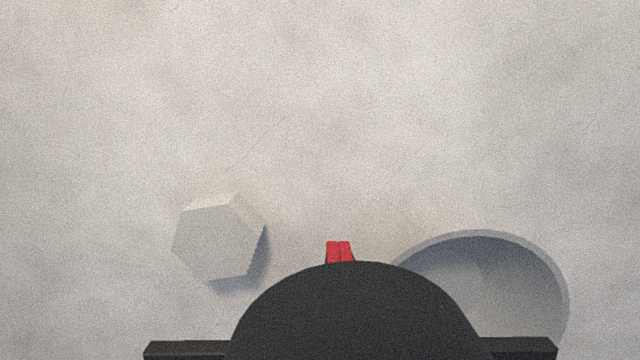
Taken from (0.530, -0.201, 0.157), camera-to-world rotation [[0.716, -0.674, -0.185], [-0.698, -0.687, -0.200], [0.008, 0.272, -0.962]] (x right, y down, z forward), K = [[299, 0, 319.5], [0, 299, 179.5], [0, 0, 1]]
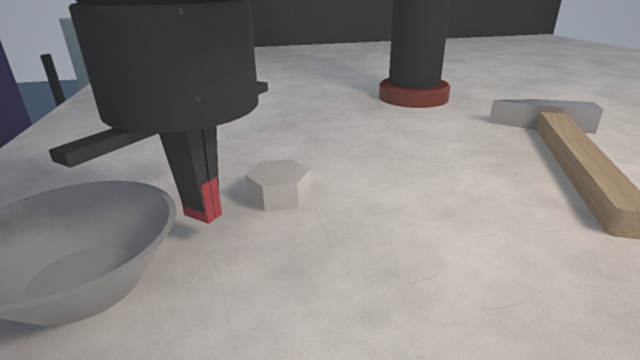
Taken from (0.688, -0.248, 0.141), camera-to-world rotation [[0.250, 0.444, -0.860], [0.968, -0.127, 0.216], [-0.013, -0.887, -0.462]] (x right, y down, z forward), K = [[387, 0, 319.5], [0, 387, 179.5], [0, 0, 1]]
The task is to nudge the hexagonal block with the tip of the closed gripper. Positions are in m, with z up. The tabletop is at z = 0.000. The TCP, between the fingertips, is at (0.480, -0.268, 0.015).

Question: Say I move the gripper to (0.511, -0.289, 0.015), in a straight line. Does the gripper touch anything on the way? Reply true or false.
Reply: true
